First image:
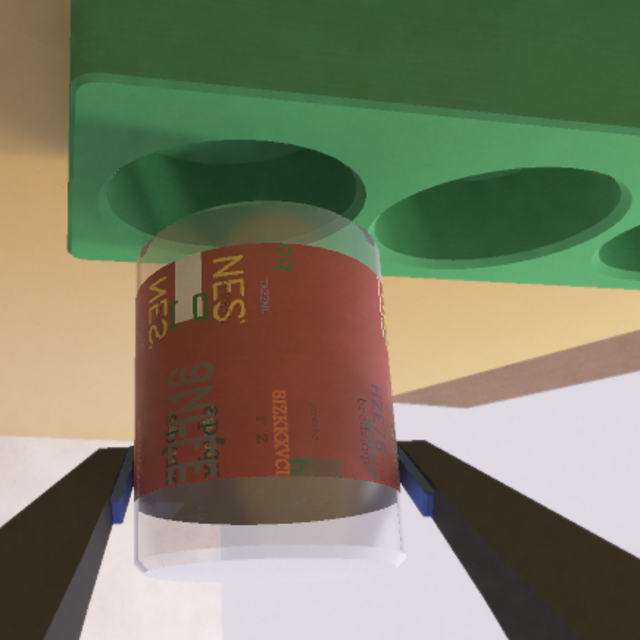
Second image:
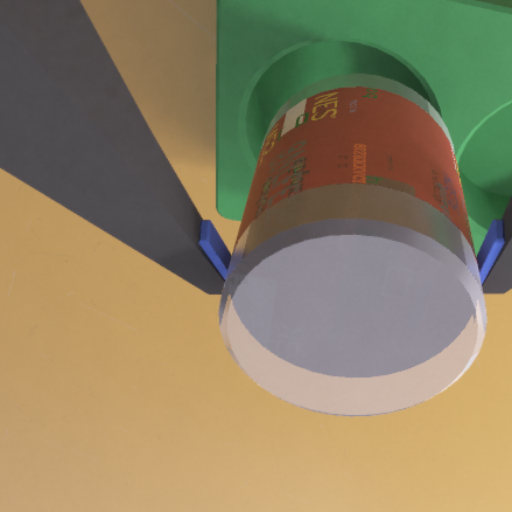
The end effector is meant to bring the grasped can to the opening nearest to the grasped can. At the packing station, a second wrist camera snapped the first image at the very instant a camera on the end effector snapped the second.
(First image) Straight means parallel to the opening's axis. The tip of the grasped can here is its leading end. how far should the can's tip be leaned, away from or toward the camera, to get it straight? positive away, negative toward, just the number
-8°
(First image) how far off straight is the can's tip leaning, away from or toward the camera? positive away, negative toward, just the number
+8°
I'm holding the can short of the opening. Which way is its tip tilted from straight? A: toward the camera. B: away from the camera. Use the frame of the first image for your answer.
B
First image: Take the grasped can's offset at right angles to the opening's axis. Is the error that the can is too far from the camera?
Yes
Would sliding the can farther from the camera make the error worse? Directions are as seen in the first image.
Yes
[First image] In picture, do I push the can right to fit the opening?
No
